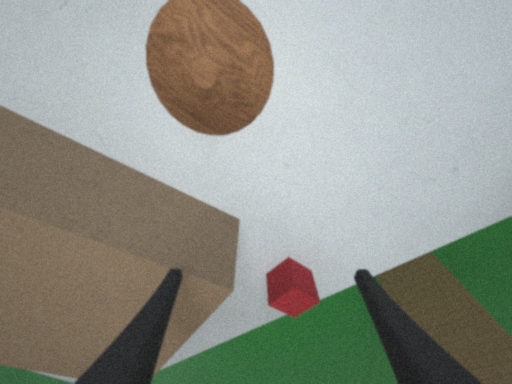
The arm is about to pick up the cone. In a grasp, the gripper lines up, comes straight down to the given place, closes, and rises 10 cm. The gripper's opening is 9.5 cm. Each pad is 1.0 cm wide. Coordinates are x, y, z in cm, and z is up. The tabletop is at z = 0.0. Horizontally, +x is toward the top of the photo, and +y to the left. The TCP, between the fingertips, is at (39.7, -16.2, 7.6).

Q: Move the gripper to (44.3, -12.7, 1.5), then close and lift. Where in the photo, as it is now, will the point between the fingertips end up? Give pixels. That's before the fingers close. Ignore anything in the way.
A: (213, 152)

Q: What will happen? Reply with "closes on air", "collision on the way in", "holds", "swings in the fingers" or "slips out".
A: closes on air

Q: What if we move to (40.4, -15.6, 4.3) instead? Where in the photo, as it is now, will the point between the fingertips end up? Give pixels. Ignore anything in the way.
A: (257, 223)

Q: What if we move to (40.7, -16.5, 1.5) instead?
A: (268, 196)

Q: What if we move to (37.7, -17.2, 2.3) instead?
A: (276, 232)
